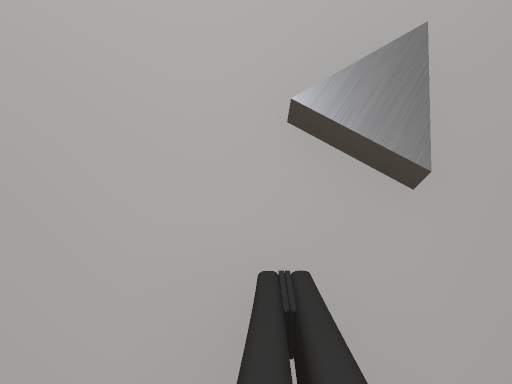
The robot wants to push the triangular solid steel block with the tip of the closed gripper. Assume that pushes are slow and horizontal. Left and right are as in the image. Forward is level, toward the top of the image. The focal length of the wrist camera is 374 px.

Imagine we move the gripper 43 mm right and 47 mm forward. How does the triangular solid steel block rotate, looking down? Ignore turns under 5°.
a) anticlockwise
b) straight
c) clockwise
a

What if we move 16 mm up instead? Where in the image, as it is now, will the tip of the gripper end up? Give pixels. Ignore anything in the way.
[289, 283]
